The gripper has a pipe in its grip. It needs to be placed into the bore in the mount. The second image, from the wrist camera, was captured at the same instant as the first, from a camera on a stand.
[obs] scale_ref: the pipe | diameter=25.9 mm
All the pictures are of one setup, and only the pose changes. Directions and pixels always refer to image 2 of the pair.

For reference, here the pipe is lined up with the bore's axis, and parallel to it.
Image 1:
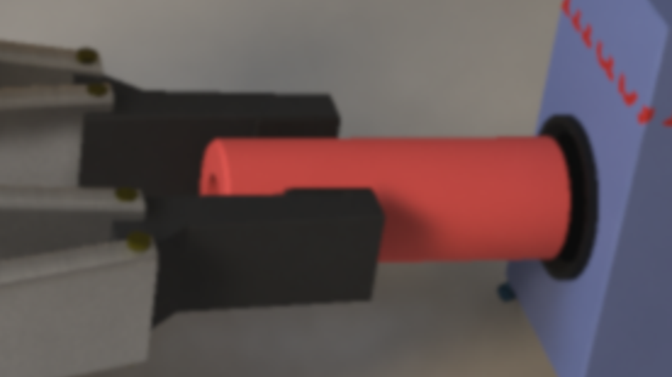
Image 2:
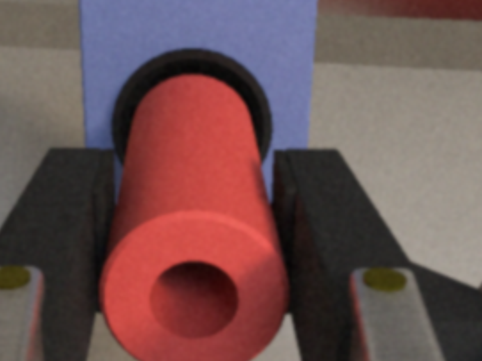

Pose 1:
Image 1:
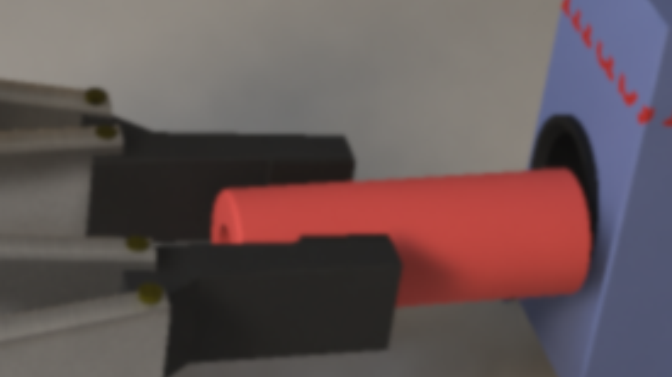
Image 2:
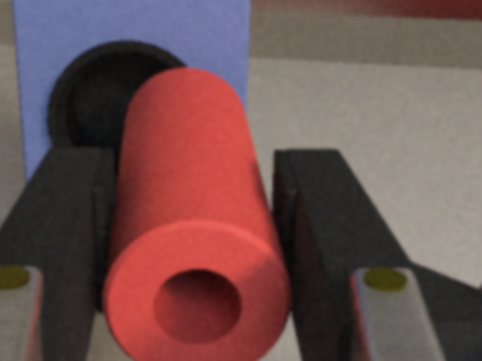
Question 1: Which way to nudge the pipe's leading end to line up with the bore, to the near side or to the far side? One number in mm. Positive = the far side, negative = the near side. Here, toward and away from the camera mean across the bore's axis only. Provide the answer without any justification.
1.6

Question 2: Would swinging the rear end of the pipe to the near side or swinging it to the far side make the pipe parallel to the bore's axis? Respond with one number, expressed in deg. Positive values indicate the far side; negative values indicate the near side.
-2
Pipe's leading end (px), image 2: [185, 126]
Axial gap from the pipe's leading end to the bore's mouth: 2.5 mm

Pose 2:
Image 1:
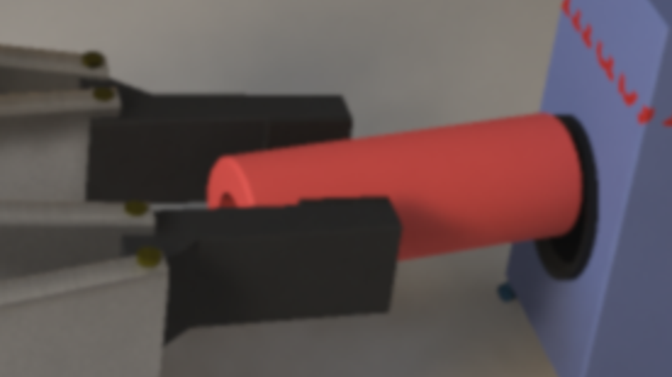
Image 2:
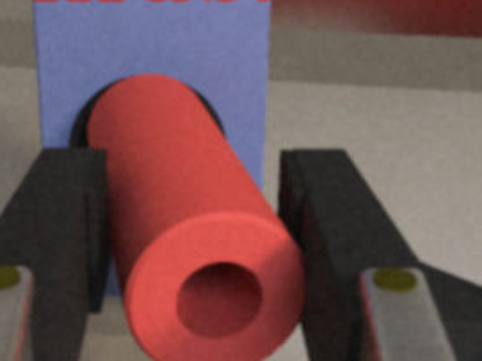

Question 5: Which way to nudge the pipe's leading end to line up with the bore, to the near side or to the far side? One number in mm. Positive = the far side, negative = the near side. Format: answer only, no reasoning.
6.2

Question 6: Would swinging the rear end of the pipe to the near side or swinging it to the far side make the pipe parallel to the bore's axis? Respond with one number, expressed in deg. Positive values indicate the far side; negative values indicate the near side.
0
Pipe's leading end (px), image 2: [148, 132]
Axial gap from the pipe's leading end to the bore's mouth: 3.2 mm

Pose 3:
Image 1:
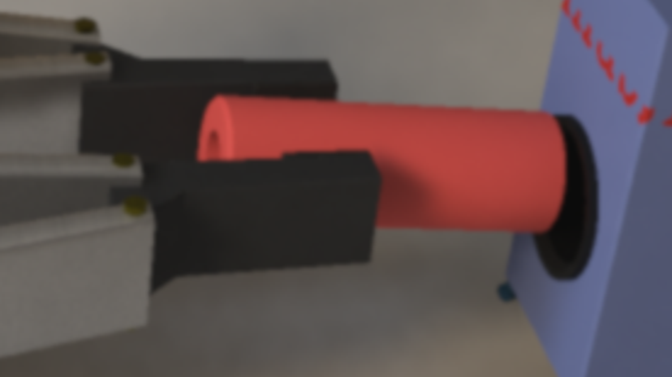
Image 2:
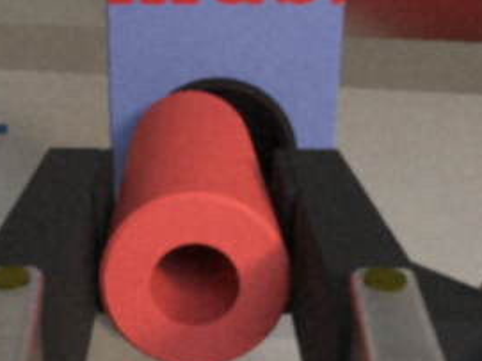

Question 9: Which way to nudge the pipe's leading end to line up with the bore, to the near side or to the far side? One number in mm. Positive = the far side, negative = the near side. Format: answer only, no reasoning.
3.1

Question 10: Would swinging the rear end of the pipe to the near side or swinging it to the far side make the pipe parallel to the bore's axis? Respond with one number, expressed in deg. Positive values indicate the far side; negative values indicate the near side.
3
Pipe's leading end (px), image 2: [190, 150]
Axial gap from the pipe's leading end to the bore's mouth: 2.4 mm

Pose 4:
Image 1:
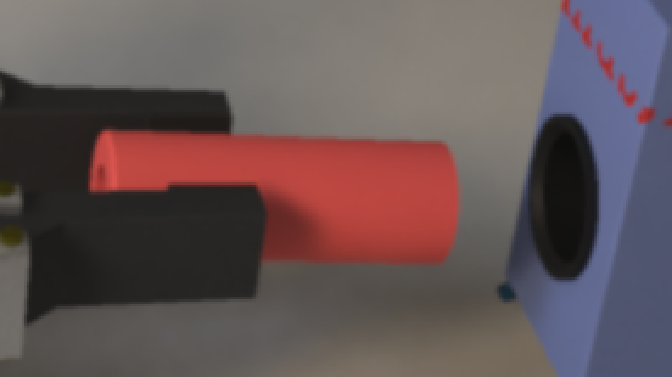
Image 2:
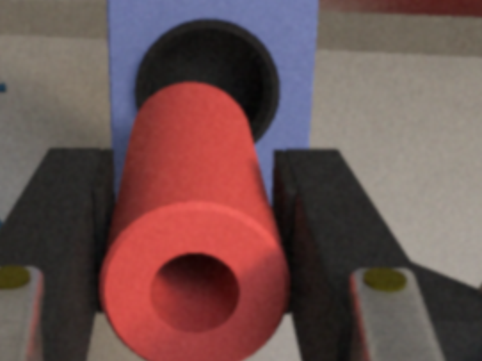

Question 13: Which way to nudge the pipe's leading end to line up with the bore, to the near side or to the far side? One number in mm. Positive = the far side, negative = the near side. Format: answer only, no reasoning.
-3.3

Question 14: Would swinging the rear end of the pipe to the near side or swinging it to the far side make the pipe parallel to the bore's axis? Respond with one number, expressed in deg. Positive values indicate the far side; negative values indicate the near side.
2
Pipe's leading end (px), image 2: [190, 141]
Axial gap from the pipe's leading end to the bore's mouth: 24.7 mm

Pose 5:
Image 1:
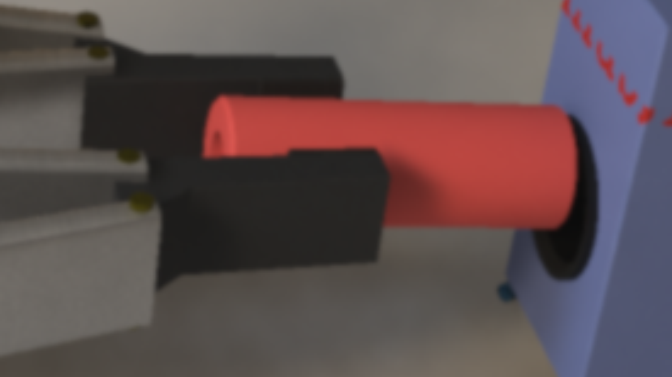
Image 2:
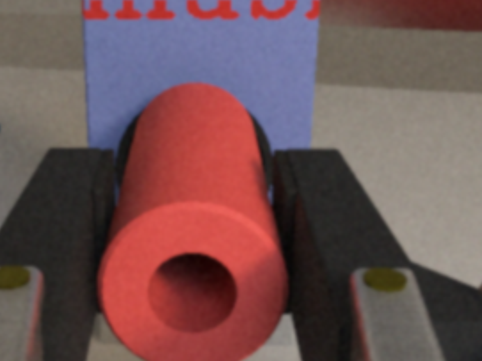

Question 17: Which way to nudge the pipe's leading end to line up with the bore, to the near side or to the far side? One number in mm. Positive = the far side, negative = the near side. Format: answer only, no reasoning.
7.8

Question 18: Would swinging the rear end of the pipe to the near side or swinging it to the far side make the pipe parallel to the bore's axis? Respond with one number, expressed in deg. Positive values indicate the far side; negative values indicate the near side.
2
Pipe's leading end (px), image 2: [194, 141]
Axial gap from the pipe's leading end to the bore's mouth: 2.8 mm
